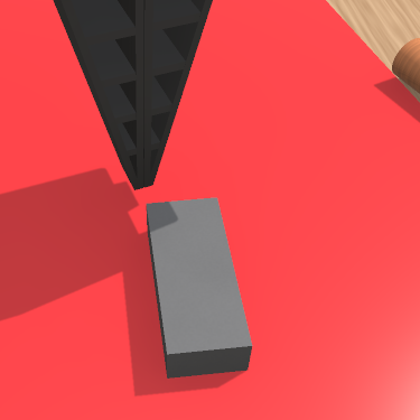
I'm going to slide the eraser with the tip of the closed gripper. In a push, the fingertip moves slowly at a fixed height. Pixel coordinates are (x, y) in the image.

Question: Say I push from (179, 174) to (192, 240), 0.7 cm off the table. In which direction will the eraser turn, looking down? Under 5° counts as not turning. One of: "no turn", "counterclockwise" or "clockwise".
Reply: no turn
